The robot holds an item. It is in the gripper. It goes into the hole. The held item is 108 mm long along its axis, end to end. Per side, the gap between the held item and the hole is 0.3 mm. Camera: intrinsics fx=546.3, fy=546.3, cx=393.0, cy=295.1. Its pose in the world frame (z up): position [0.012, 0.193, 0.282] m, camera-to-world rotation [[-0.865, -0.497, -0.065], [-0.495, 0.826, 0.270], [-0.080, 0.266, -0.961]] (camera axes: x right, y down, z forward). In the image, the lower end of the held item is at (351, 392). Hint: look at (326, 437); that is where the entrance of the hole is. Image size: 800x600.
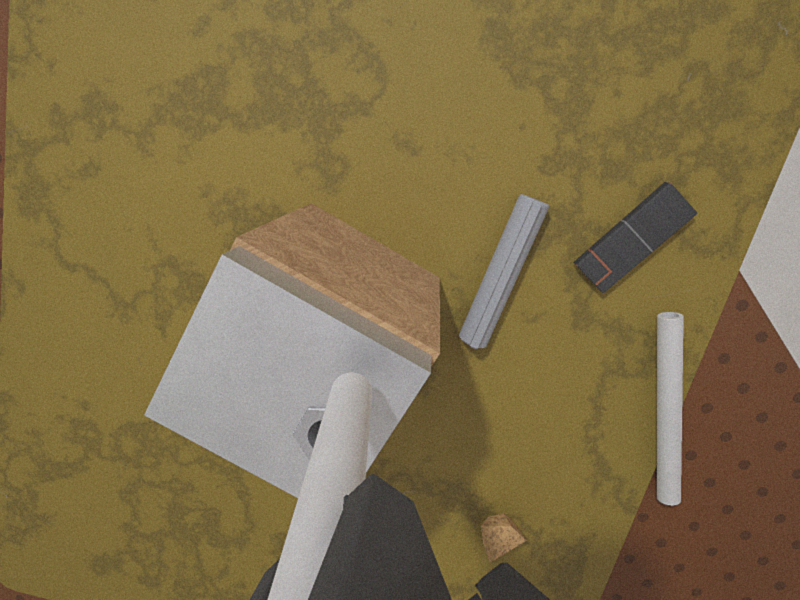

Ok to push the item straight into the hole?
No. Tilt the item's rear end 3° left and 8° away from the camera, pivoting on its tip. Move the item 2 mm left and 24 mm away from the camera. Then guide it straight in.

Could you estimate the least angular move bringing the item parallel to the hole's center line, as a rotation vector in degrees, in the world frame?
[-8, 2, 0]

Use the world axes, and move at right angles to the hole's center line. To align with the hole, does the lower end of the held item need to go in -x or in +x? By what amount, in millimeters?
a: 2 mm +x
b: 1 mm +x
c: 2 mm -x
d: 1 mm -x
c

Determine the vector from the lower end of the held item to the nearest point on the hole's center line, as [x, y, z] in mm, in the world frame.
[-1.8, 24.0, 0.0]
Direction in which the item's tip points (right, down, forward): [-0.01, -0.16, 0.99]
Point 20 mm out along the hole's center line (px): (313, 472)
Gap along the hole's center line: 11 mm
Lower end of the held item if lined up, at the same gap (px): (319, 456)
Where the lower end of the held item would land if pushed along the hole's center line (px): (357, 376)
